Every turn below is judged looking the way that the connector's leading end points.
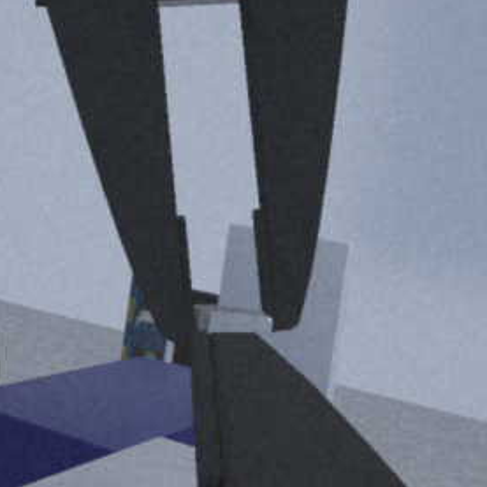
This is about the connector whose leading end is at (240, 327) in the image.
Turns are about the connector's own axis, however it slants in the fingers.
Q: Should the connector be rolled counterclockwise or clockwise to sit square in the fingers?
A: clockwise
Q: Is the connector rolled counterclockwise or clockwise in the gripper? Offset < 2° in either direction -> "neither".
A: counterclockwise
